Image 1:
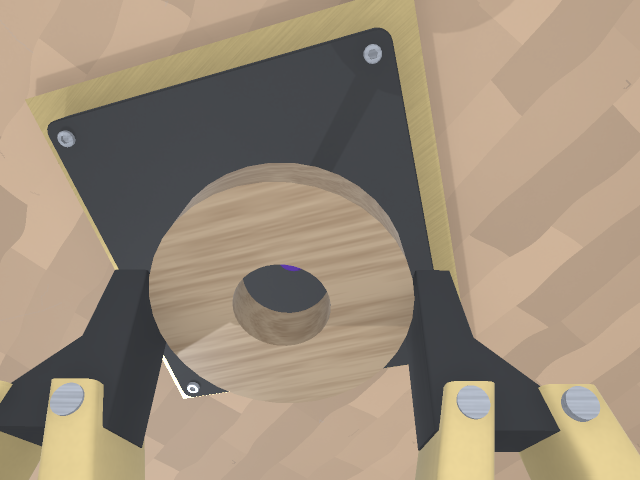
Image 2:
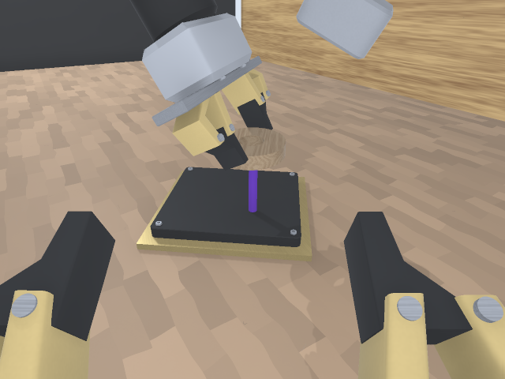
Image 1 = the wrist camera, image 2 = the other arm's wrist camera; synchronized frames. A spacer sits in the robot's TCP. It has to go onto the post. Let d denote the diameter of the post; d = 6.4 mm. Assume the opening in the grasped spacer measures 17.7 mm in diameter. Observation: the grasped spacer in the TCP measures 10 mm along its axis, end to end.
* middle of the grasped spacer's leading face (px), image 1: (286, 276)
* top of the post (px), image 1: (292, 259)
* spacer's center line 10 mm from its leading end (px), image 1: (281, 305)
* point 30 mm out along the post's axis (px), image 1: (267, 357)
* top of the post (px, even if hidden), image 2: (253, 160)
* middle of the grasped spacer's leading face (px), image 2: (251, 154)
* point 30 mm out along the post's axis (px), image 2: (253, 119)
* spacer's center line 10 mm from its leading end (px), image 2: (251, 141)
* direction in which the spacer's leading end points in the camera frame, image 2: [0.01, 0.84, 0.54]
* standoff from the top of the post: 4.5 mm
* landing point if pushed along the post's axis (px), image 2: (251, 159)
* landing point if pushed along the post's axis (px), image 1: (289, 265)
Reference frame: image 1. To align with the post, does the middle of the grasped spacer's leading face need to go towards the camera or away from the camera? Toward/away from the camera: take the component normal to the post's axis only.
towards
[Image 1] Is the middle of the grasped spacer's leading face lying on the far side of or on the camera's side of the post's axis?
far side
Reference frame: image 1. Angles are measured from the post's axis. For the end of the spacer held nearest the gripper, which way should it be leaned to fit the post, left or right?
left
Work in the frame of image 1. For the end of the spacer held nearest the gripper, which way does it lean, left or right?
right
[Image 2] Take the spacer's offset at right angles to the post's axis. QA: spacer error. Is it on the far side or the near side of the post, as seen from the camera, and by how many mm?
Far side, 1.1 mm
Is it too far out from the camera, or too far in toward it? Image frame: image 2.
Too far out from the camera, 1.1 mm.
